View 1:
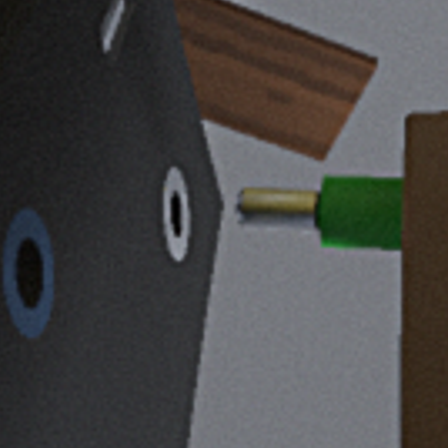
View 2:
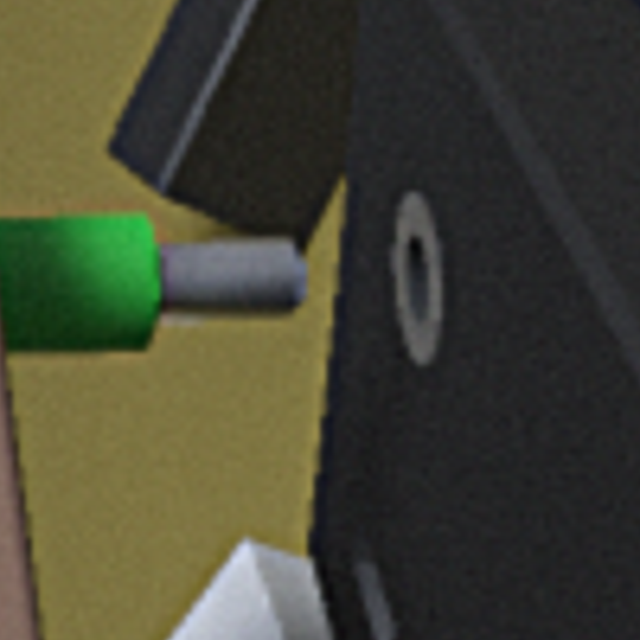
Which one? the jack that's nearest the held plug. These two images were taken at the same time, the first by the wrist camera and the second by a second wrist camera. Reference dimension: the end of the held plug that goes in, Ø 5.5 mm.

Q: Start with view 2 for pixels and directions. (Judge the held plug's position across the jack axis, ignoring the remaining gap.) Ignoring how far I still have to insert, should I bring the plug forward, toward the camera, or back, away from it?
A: I should bring it forward.
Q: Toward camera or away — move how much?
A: 0.7 mm toward the camera.
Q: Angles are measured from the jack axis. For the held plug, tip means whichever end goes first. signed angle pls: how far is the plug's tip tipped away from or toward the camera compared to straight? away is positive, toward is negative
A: +5°
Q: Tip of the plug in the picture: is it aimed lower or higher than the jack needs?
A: lower
